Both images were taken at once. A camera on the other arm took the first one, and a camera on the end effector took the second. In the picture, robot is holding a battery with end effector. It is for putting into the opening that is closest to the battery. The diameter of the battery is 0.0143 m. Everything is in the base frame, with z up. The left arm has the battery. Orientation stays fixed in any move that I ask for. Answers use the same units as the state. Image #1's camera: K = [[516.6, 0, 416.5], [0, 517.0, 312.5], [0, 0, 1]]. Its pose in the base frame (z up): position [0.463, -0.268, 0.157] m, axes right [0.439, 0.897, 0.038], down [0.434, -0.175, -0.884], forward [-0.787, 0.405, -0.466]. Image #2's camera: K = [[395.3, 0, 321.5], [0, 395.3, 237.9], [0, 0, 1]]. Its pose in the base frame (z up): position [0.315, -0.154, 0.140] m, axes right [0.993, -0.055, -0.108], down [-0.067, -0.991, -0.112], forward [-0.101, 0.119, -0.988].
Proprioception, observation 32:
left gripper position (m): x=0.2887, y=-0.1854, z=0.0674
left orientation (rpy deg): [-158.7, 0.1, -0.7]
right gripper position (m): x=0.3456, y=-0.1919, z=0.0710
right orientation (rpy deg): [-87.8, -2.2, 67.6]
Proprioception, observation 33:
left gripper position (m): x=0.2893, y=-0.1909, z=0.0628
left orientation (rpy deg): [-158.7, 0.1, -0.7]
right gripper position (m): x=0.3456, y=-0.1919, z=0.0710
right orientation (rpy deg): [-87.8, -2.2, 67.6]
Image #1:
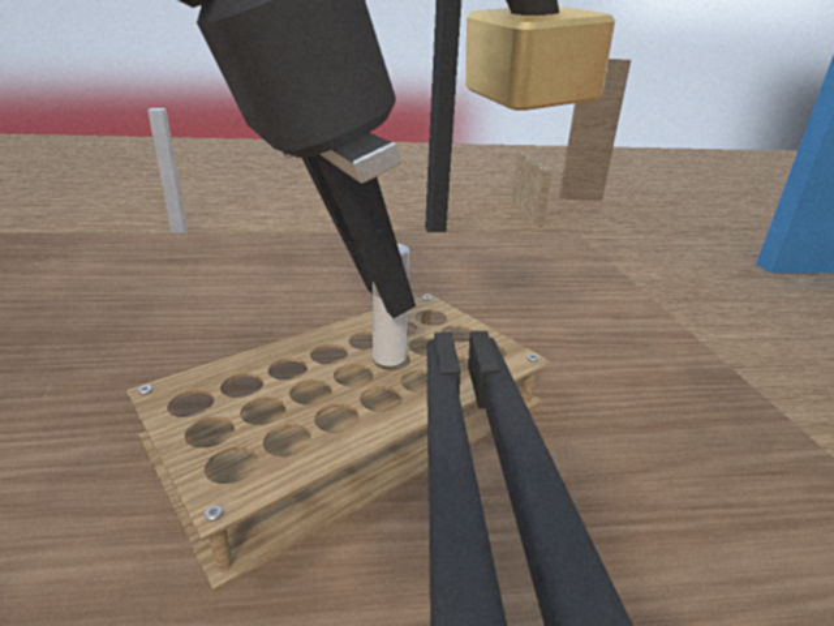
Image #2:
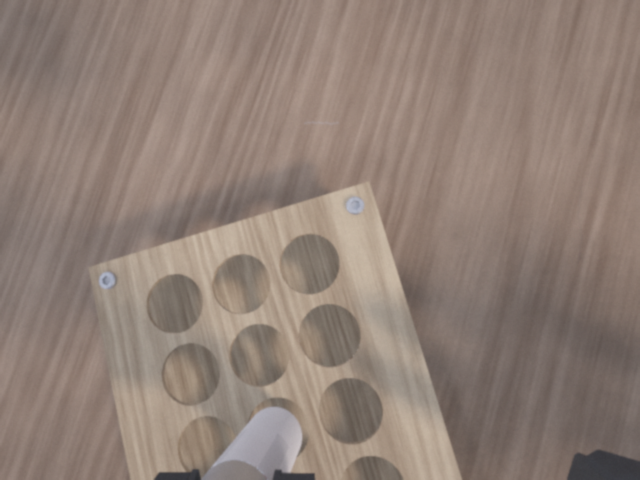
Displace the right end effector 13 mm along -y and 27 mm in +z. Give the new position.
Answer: x=0.3456, y=-0.2049, z=0.0980

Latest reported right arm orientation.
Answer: [-87.8, -2.2, 67.6]

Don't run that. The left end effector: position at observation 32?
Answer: x=0.2887, y=-0.1854, z=0.0674

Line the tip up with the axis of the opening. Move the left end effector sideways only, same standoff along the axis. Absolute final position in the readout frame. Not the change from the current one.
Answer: x=0.2899, y=-0.1900, z=0.0628
